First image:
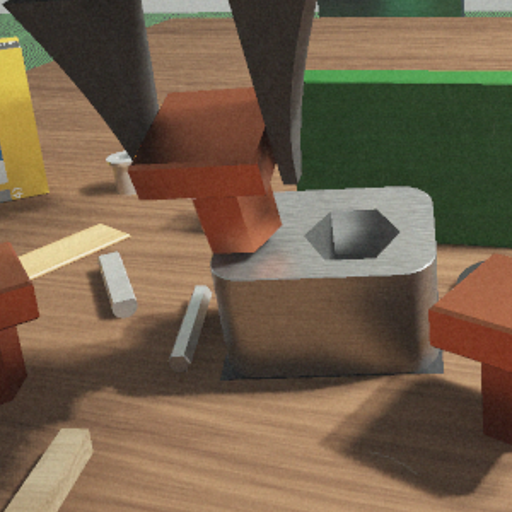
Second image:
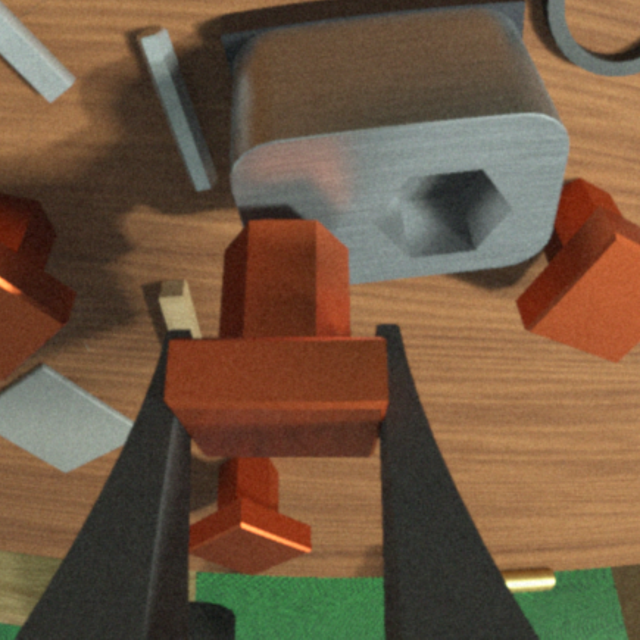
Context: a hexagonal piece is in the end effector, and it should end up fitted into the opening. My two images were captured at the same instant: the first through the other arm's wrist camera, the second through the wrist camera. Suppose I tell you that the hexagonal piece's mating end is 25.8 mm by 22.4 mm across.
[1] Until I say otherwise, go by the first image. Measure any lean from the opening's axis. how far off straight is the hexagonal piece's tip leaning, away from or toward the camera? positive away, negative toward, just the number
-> +7°
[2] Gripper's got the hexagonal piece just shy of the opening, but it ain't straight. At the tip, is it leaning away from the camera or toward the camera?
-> Away
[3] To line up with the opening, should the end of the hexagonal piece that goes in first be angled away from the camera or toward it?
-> toward
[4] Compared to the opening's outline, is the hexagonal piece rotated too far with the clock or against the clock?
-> with
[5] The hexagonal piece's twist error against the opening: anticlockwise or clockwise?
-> The twist error is clockwise.
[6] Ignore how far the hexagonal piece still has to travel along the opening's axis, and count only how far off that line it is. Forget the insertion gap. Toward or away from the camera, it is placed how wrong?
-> Too far away from the camera
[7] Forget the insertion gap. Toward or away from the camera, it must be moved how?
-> Toward the camera
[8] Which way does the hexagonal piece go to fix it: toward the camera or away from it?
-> Toward the camera, 6 mm.
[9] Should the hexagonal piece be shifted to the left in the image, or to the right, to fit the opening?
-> It should be shifted to the right.
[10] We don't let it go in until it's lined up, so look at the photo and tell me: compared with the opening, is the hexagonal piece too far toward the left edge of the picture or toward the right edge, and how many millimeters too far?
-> Toward the left edge, 33 mm
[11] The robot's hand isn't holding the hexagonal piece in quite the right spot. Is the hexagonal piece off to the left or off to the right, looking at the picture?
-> It's off to the left.
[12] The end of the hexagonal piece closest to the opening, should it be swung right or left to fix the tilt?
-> It should be swung left.
